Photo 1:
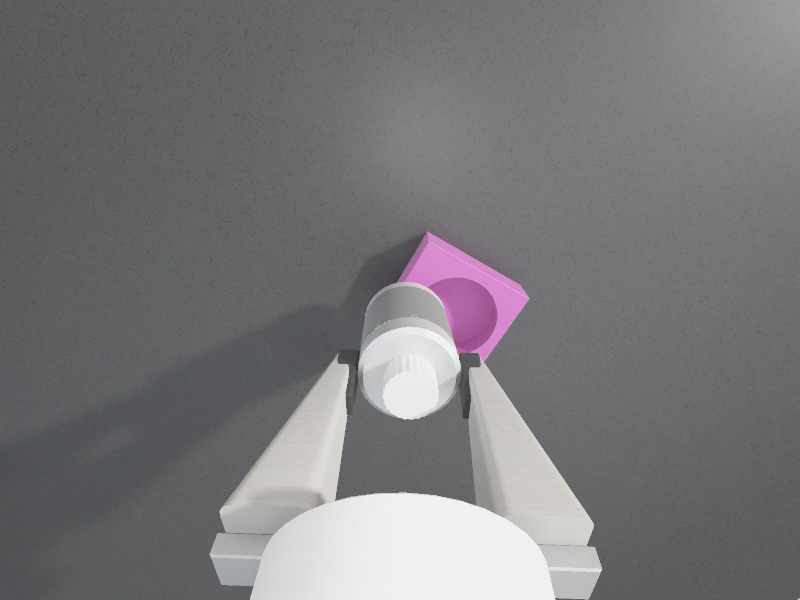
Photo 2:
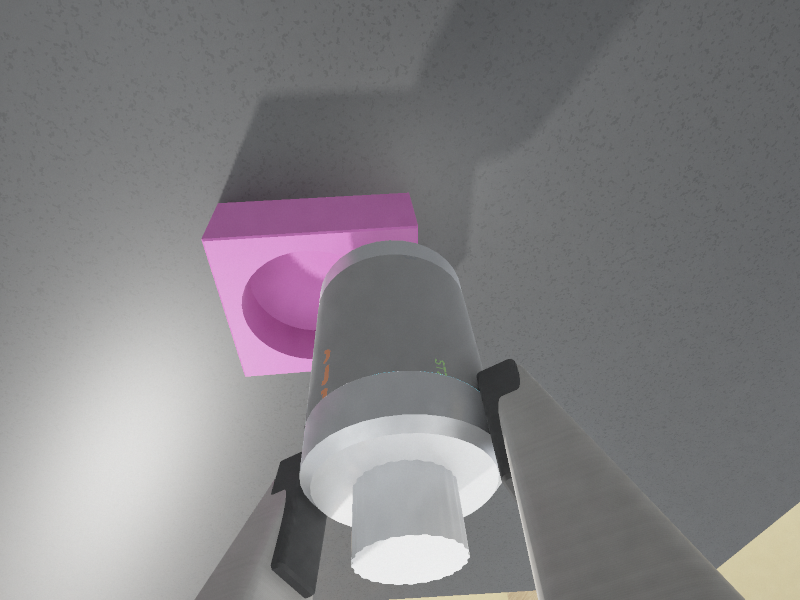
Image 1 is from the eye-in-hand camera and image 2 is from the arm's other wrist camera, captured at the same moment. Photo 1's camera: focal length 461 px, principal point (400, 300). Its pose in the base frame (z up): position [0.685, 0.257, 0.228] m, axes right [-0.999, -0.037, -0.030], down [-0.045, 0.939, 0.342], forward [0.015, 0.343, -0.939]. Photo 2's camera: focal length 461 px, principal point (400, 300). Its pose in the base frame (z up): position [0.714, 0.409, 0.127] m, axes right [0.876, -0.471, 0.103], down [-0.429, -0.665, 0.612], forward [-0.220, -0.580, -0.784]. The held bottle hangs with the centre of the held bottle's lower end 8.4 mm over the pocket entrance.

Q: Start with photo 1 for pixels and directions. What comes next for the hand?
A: Tilt the held bottle's tail end 3° to the left, pivoting on its leading end. Move the held bottle 23.5 mm to the right and 5.0 mm away from the viewer. Then guide it straight in.
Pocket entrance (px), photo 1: (455, 317)
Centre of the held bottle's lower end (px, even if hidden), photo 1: (405, 318)
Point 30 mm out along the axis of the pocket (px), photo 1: (461, 344)
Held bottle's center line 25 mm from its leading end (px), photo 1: (407, 341)
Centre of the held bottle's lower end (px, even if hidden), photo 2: (390, 295)
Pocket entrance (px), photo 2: (313, 309)
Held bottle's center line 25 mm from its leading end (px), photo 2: (395, 364)
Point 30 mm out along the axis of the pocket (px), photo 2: (308, 388)
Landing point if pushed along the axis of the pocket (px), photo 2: (388, 277)
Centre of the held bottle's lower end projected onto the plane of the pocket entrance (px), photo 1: (405, 311)
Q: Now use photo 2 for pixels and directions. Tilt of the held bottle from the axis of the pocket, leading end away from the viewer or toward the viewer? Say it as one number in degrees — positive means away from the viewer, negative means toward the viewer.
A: -1
